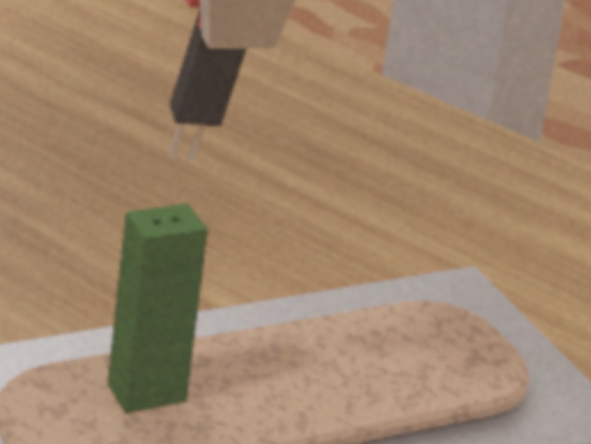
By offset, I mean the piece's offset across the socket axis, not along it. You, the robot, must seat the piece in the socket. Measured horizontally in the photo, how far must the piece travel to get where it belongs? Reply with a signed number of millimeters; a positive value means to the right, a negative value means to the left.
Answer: -1 mm
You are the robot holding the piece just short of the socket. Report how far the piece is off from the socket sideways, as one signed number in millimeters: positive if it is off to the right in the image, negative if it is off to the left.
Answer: +1 mm
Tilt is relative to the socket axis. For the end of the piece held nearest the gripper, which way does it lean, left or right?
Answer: right
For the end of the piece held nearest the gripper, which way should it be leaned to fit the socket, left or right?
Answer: left
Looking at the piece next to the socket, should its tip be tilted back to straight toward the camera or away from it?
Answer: Its tip should be tilted back toward the camera.
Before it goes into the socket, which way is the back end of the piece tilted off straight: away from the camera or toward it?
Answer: The back end is tilted 10° toward the camera.
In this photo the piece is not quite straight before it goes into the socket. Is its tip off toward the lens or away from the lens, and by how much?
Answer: Away from the lens, 10°
